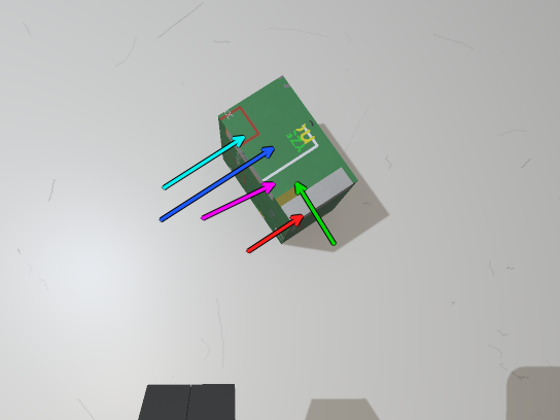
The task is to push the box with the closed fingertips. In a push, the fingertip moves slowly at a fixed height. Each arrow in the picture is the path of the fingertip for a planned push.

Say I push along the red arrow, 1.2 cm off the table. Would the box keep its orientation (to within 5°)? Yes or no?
No
